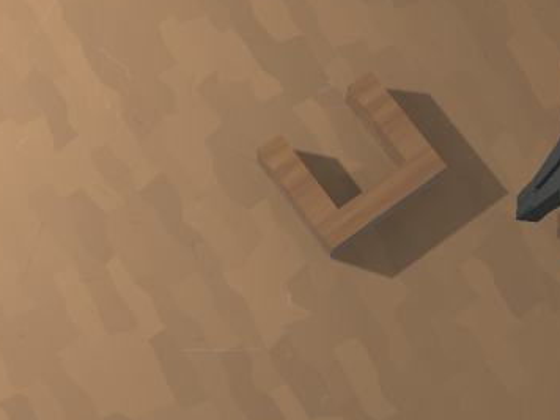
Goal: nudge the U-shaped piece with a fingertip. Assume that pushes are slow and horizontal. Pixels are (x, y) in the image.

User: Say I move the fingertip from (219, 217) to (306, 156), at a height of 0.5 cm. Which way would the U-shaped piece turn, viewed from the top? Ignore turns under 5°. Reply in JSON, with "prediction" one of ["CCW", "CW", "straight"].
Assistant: {"prediction": "CW"}
